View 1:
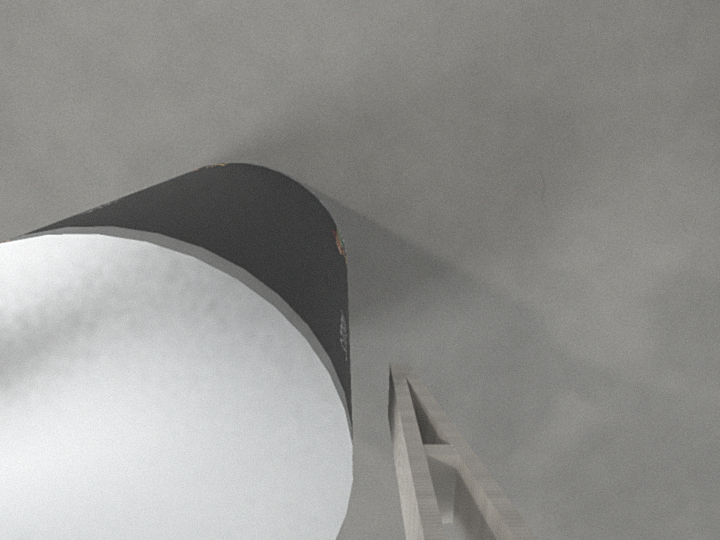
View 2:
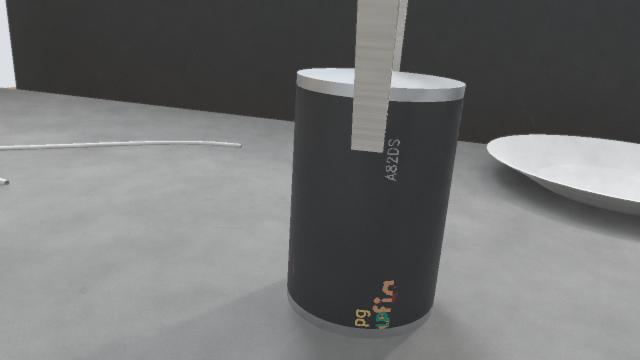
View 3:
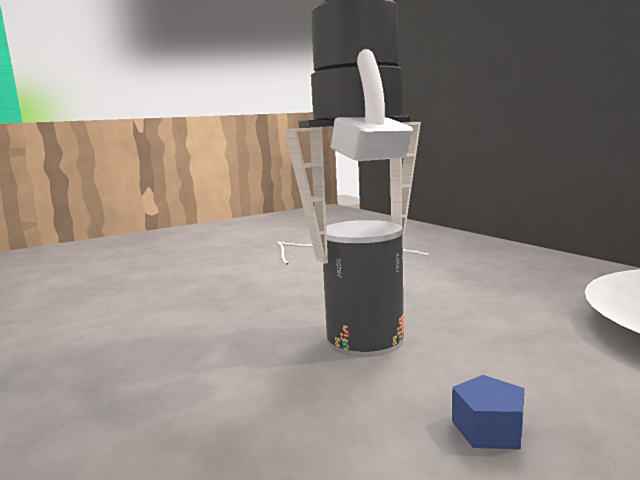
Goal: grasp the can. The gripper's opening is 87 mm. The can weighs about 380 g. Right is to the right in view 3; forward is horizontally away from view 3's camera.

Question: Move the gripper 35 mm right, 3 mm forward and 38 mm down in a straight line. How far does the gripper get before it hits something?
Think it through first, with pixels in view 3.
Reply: Path of the gripper's tip: [361, 252] to [399, 287]
Height above the table: 88 mm to 50 mm
After 13 mm, a finger hits the can at [328, 234].
Answer: About 13 mm
